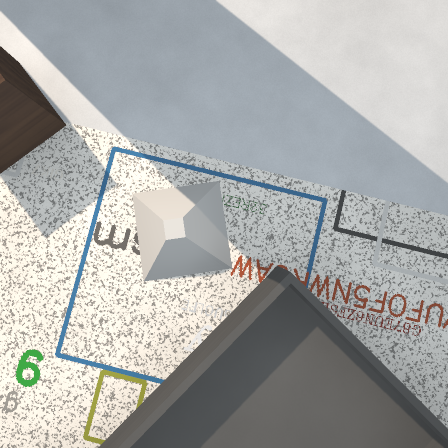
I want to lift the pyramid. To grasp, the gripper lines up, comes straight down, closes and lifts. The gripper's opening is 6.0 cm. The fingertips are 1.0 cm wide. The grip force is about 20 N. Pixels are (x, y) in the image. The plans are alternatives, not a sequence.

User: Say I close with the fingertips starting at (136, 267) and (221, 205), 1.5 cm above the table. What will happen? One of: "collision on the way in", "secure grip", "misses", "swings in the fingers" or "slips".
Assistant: slips

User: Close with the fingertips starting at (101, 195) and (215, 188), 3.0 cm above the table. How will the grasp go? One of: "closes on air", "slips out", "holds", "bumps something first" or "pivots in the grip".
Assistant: closes on air
